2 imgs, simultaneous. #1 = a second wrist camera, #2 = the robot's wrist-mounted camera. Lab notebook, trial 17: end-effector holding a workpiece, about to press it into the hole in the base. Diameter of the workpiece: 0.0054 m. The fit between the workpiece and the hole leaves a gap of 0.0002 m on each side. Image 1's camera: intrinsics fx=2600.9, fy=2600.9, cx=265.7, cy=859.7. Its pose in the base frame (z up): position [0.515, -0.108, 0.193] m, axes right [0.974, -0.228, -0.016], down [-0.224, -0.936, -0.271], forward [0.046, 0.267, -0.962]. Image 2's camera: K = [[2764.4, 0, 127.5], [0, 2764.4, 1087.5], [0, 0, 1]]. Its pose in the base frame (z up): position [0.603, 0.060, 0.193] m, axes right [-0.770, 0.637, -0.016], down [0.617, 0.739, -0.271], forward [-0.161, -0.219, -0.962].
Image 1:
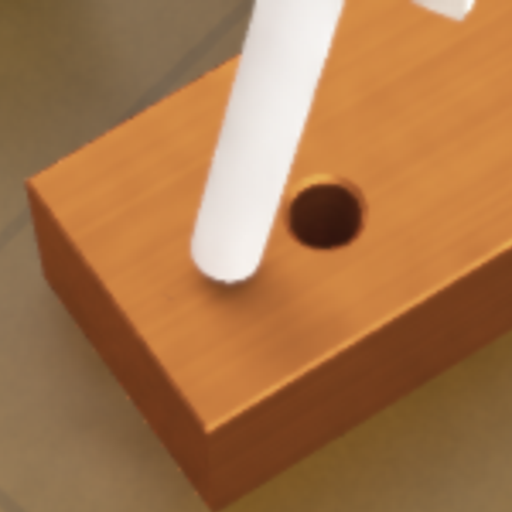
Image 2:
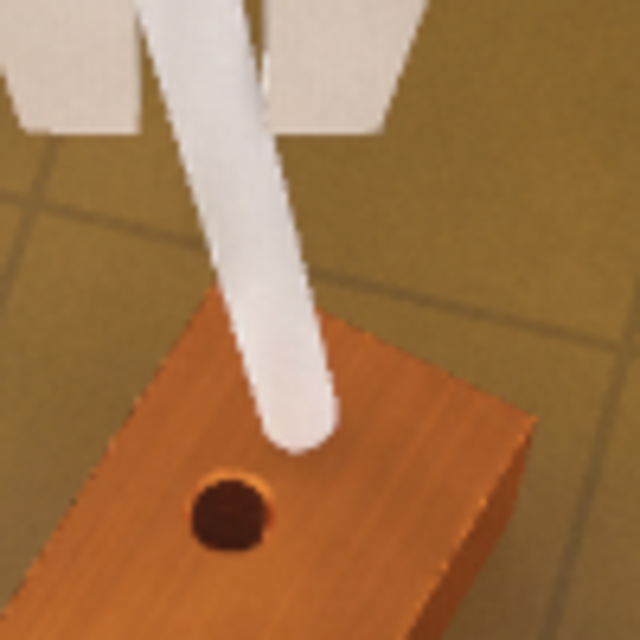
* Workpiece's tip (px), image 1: [225, 249]
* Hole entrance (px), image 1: [325, 212]
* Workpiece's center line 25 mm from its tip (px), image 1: [282, 59]
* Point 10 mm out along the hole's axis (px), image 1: [325, 142]
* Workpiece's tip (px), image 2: [299, 414]
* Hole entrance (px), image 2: [229, 512]
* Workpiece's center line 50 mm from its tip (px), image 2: [198, 39]
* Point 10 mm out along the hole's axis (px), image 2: [232, 442]
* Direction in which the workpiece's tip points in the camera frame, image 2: [0.17, 0.17, 0.97]
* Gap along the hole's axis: 1.5 mm
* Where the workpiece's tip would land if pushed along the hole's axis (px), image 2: [298, 425]
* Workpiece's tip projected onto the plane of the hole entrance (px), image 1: [226, 258]
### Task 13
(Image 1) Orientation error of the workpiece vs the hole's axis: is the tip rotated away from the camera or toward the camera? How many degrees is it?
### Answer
Toward, 1°
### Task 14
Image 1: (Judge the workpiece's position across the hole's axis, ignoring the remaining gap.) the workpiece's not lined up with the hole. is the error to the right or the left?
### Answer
to the left
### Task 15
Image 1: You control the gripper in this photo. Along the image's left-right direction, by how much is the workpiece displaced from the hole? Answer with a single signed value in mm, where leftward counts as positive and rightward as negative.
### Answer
+7.6 mm
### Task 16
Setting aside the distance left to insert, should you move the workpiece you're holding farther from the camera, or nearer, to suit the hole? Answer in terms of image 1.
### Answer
Farther
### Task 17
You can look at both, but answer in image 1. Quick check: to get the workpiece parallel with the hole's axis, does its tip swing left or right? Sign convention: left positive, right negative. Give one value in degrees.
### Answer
-10
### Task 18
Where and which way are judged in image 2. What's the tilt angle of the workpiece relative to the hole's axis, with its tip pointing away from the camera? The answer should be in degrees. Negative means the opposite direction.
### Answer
6
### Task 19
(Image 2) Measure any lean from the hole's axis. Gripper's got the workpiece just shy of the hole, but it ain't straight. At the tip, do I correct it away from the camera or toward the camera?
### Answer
Toward
